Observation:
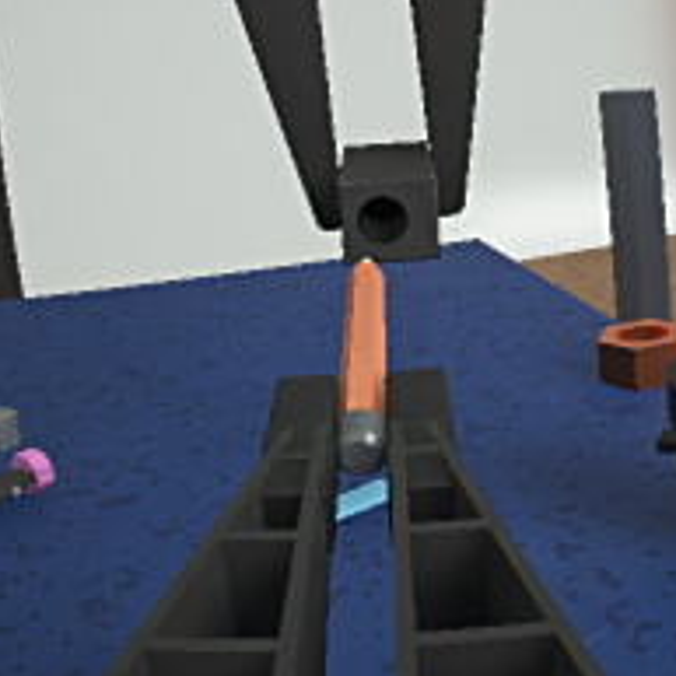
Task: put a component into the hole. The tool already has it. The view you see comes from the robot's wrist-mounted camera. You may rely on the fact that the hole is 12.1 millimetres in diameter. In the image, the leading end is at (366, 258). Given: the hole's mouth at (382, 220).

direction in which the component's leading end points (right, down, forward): [-0.01, -0.20, 0.98]
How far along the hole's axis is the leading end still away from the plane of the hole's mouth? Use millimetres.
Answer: Can't tell exactly from nearly end-on: probably 1 to 24 mm. A look from the side would help.
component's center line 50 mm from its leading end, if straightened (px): (363, 341)
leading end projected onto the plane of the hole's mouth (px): (367, 241)
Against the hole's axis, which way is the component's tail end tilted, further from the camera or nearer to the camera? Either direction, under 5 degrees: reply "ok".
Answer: ok
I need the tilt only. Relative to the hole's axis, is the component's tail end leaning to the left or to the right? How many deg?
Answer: 0 degrees
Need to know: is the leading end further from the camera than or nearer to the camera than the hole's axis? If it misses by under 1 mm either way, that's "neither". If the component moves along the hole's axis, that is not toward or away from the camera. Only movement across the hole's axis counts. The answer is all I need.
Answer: further
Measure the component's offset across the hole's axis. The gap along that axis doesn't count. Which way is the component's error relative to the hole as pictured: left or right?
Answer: Left
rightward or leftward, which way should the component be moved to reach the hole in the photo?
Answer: rightward
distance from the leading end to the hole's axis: 6.3 mm
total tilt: 2 degrees
